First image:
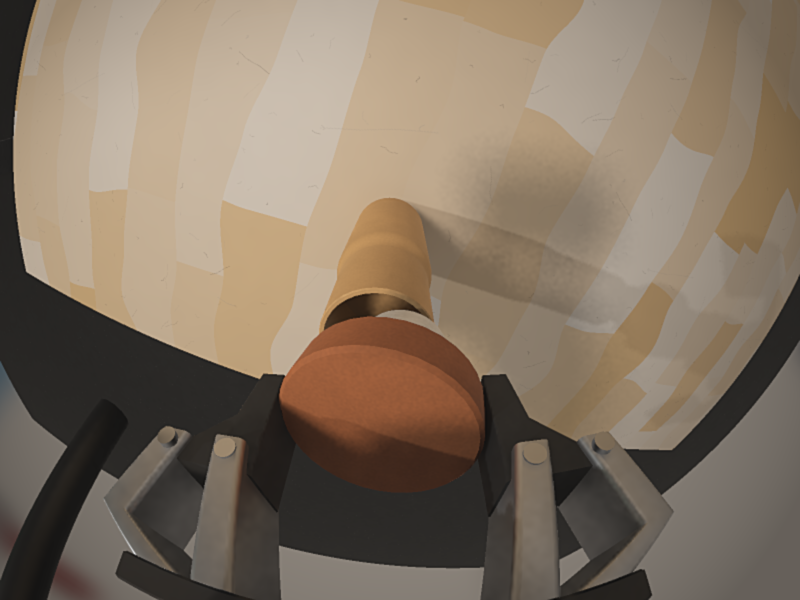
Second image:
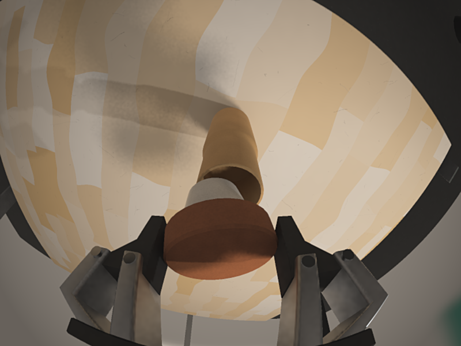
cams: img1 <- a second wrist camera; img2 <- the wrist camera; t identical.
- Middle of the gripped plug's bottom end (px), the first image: x=403, y=349
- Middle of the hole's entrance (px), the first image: x=376, y=340
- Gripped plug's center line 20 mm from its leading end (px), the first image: x=389, y=392
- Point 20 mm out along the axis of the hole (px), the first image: x=371, y=386
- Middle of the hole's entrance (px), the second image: x=229, y=193
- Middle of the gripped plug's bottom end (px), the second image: x=213, y=197
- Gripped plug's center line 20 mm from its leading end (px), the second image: x=217, y=229
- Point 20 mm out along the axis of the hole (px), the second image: x=229, y=221
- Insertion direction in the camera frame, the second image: [0.01, -0.54, 0.84]
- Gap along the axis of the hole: 3.9 mm
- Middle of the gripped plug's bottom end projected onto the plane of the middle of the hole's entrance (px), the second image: x=213, y=193
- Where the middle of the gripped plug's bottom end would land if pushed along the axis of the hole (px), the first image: x=403, y=341
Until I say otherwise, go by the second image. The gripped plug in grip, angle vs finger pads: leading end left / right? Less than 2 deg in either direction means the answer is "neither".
Left
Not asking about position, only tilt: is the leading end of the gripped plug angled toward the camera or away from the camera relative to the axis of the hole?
Toward
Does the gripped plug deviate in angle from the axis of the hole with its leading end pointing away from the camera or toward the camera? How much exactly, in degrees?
4 deg toward
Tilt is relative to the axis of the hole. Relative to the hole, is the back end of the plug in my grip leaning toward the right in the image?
Yes
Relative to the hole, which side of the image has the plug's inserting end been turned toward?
Left
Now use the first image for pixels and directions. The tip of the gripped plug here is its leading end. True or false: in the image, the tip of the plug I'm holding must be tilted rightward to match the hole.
False
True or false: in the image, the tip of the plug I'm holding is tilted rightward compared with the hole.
True
